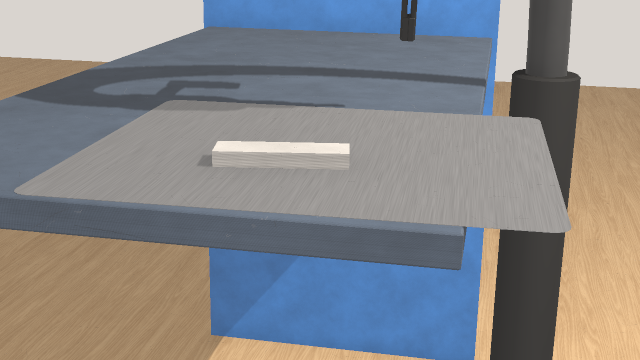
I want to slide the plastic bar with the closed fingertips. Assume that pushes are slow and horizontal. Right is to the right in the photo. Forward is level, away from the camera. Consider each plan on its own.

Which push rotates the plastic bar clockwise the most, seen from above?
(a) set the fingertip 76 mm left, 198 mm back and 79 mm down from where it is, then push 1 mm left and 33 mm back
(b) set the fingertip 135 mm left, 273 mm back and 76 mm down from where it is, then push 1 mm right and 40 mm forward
(a)

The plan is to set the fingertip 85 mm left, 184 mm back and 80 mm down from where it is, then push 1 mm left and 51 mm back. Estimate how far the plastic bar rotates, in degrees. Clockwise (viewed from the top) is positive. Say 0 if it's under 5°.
22

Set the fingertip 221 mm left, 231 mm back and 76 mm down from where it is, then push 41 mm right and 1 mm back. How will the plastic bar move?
It slides along with almost no turn.

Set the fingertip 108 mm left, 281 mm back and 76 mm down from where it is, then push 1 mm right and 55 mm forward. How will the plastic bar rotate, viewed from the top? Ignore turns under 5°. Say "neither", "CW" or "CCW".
CCW

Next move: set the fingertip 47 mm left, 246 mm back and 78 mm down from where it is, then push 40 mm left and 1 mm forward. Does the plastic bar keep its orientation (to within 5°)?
Yes.

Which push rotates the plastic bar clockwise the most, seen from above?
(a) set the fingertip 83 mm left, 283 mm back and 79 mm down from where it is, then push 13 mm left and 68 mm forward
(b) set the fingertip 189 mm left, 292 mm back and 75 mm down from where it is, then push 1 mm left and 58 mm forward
(b)

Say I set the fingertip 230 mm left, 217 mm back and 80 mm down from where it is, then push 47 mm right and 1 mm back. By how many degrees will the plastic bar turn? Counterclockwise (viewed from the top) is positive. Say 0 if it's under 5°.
0

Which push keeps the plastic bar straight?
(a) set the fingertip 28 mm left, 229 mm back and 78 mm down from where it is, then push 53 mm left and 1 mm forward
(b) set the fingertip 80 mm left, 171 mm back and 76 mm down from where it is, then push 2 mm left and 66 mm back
(a)
